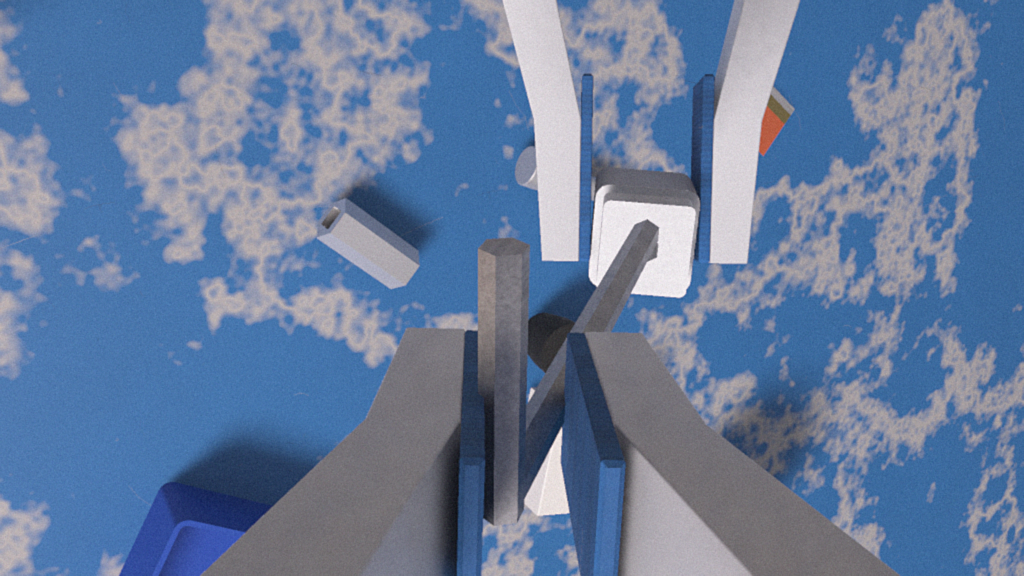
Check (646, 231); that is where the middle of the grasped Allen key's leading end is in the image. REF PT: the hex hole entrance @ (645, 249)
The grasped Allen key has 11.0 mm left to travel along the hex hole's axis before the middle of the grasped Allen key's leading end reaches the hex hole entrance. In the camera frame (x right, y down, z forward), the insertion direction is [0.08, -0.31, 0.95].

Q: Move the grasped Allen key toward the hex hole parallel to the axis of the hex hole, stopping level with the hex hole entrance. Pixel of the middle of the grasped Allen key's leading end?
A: (643, 216)
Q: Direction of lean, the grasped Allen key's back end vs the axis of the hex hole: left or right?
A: Left
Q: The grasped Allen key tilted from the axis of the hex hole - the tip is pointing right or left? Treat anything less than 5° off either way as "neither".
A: Right
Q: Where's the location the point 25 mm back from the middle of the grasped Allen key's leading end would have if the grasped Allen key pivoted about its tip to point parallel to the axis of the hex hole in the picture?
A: (654, 273)
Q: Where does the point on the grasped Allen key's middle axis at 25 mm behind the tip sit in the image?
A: (616, 287)
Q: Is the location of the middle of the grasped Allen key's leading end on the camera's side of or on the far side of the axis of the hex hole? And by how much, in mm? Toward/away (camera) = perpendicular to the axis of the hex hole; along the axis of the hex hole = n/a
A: Camera's side, 6.3 mm
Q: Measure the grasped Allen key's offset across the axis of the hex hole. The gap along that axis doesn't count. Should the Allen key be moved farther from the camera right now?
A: Yes
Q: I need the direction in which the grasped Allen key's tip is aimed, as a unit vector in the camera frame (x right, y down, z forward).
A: [0.31, -0.39, 0.87]
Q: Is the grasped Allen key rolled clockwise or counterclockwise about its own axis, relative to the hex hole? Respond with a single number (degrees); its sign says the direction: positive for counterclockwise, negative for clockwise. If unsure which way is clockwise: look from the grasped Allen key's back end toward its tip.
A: +2
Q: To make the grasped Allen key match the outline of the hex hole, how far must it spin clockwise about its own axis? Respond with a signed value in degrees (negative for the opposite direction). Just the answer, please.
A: +2
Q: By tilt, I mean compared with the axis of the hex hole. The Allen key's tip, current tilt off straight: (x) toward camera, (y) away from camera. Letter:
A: x
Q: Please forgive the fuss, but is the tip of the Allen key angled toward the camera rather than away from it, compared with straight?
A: Yes
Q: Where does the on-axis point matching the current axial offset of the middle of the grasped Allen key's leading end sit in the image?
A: (648, 266)
